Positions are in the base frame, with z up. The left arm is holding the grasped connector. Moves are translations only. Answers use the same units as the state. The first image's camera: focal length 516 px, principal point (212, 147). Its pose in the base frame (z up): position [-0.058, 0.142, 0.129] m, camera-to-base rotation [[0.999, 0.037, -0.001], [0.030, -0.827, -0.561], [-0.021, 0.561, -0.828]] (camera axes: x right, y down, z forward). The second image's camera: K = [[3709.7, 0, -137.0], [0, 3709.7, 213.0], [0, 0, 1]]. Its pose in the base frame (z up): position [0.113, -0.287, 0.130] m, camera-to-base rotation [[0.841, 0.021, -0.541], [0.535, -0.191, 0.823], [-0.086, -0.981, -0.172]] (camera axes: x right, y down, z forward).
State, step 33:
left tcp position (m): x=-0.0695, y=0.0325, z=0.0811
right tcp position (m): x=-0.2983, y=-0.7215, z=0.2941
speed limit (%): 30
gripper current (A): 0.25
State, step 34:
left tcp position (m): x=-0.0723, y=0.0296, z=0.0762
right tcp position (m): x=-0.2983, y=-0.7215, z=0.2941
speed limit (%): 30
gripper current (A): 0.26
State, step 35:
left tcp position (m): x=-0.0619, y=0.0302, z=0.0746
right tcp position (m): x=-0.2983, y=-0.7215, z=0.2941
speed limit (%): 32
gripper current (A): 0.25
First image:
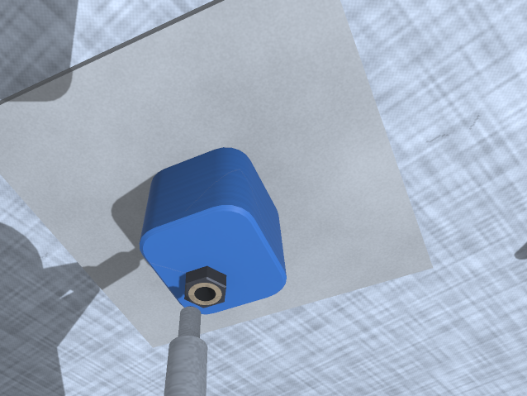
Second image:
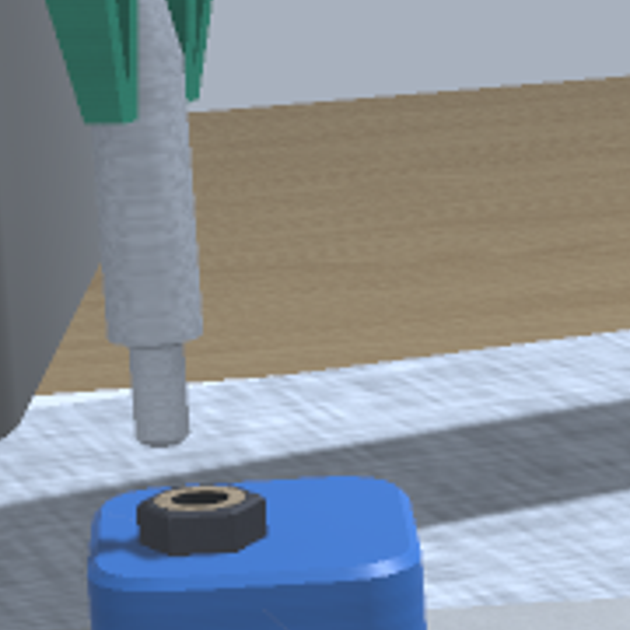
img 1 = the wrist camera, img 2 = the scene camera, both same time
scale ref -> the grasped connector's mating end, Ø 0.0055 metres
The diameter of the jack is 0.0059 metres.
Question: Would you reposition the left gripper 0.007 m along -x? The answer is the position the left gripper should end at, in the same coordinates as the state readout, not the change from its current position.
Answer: x=-0.0689, y=0.0302, z=0.0746

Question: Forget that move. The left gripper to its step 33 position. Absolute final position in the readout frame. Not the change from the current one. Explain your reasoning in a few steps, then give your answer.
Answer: Now at x=-0.0619, y=0.0302, z=0.0746
Move by x=-0.0076, y=0.0023, z=0.0065
x: -0.0619 - 0.0076 = -0.0695
y: 0.0302 + 0.0023 = 0.0325
z: 0.0746 + 0.0065 = 0.0811
=> x=-0.0695, y=0.0325, z=0.0811

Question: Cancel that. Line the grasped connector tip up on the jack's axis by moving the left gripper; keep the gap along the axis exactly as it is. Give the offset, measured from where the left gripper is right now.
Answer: x=0.0036, y=0.0002, z=0.0000
